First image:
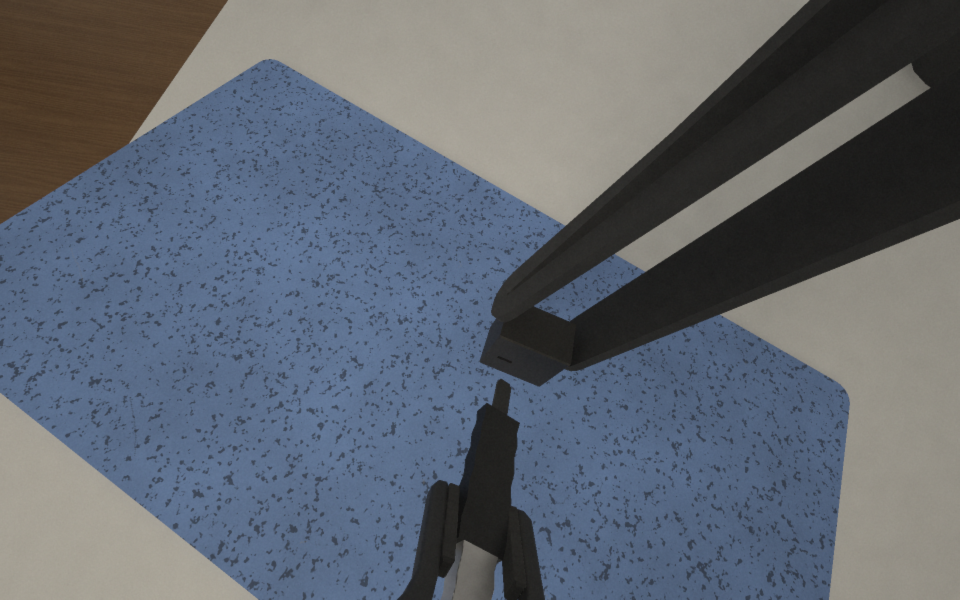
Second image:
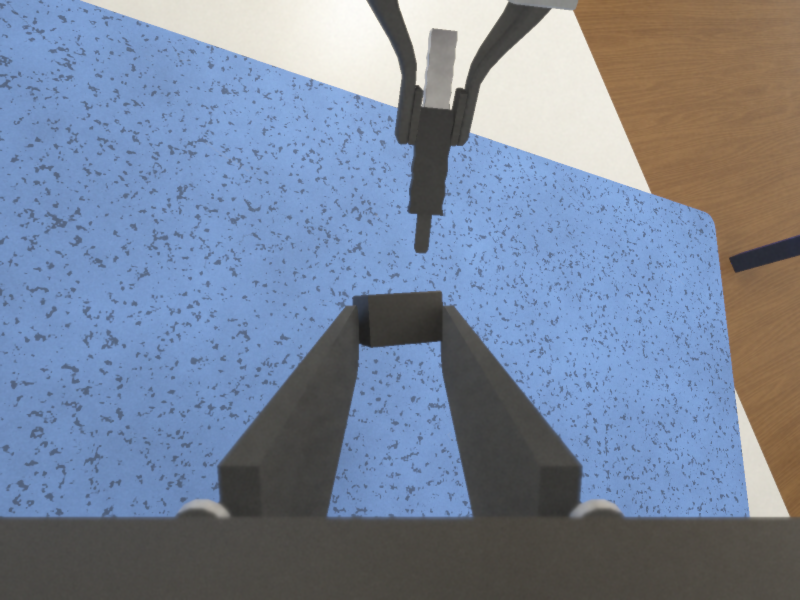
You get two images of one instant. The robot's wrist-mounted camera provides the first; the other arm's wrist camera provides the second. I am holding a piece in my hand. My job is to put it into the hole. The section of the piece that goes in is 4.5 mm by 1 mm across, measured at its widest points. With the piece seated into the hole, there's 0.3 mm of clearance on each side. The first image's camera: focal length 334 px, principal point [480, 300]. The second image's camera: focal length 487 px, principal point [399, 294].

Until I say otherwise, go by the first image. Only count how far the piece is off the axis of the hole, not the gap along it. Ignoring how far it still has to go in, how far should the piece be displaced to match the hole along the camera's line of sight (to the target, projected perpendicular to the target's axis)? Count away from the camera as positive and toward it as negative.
+10.3 mm

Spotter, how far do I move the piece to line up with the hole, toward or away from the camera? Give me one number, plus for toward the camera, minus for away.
-10.3 mm

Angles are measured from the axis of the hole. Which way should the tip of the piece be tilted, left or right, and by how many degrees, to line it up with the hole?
Right, 3 degrees

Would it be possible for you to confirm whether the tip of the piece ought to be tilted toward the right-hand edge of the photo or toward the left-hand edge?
It ought to be tilted toward the right-hand edge.

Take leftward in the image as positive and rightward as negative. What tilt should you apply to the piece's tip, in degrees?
-3°

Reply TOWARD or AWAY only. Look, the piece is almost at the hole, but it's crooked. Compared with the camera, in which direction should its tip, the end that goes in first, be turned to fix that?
TOWARD

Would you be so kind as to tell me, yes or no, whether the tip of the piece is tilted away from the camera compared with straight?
Yes

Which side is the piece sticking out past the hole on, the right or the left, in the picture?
right
